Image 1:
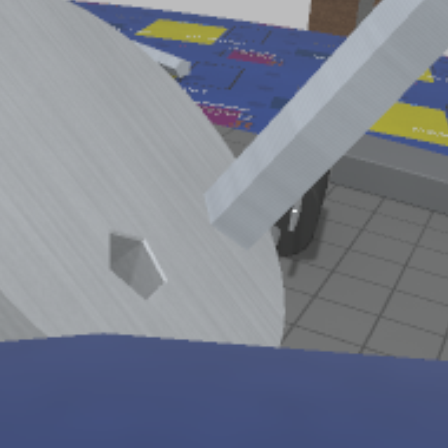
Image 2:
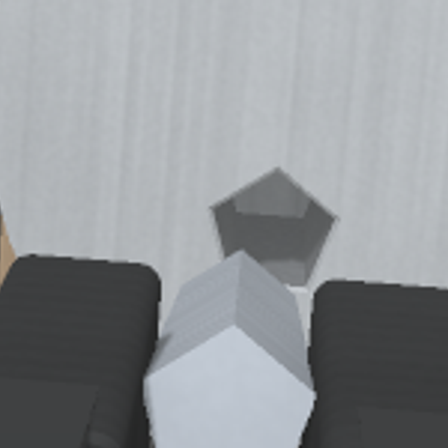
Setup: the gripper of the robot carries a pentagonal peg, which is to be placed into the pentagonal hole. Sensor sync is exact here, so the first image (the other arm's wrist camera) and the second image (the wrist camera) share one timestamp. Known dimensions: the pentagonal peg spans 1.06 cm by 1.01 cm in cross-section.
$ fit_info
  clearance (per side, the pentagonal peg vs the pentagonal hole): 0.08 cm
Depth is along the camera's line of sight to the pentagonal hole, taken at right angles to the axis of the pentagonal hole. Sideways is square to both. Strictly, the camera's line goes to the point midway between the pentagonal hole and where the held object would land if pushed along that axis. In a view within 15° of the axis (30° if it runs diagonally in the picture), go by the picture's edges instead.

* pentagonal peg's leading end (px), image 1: [231, 221]
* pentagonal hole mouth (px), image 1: [136, 264]
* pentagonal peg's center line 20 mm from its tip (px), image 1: [322, 126]
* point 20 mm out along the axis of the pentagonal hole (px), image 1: [228, 198]
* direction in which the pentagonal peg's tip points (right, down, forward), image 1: [-0.54, 0.59, 0.61]
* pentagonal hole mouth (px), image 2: [272, 234]
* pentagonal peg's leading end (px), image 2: [236, 309]
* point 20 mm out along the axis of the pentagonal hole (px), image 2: [271, 283]
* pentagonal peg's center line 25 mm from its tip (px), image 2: [234, 336]
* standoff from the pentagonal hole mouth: 19.7 mm
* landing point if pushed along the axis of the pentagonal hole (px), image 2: [240, 258]
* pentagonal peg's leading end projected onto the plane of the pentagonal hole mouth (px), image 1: [139, 285]
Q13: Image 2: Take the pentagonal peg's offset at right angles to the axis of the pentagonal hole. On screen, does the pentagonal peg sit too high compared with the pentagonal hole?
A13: No
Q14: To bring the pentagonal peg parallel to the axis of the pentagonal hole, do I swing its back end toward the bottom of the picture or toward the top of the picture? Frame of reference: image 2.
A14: down
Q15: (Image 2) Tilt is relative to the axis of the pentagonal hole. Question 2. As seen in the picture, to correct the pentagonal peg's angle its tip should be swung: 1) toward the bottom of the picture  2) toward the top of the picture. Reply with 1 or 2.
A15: 2
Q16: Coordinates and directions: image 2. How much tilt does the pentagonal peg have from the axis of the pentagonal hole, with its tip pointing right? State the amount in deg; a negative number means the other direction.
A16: -1
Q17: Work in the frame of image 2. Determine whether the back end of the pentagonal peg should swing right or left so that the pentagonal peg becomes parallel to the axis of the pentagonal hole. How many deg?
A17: 1 deg left
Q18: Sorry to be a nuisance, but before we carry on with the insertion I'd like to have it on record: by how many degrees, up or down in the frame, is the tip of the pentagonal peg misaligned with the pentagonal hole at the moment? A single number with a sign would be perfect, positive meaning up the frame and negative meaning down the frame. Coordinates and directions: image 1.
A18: -10°
